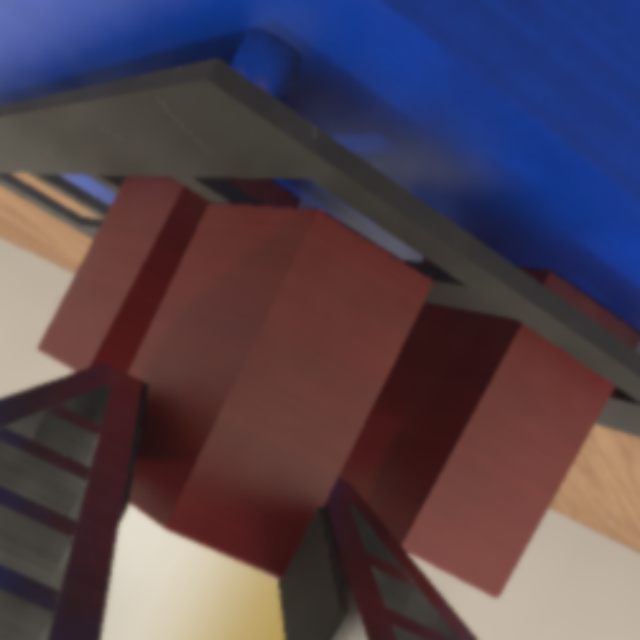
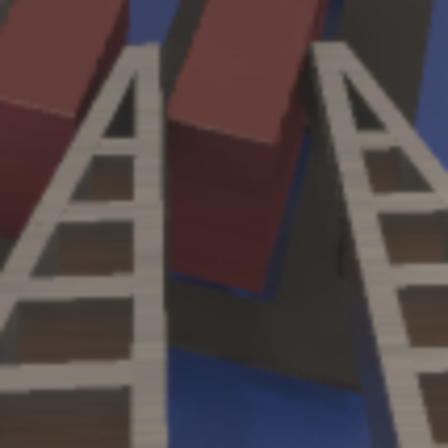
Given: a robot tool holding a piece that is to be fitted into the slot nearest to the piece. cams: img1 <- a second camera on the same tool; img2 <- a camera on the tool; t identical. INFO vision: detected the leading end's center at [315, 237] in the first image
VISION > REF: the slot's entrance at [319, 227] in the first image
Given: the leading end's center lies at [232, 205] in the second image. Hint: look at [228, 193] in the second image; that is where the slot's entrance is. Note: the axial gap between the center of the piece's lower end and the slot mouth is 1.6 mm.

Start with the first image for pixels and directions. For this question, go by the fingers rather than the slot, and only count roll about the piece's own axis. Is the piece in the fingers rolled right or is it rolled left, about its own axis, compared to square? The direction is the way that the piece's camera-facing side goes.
Right
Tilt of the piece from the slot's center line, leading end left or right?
Left
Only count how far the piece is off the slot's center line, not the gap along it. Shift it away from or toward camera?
Away
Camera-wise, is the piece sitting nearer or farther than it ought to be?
nearer
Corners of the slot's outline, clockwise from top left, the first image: [190, 176], [308, 179], [468, 286], [327, 264]
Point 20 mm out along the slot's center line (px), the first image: [228, 397]
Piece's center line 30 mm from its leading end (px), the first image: [187, 502]
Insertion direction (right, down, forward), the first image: [0.47, -0.88, -0.05]
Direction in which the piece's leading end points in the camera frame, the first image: [0.44, -0.90, -0.05]
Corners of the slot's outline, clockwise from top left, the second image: [189, 97], [315, 126], [274, 303], [132, 269]
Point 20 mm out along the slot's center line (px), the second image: [241, 103]
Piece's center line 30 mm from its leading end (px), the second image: [244, 66]
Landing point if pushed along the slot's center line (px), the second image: [231, 212]
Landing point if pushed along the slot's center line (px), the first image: [323, 223]
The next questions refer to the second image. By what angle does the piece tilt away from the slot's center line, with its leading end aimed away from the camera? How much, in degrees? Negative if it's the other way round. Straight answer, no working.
1
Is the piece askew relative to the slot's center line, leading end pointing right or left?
Right
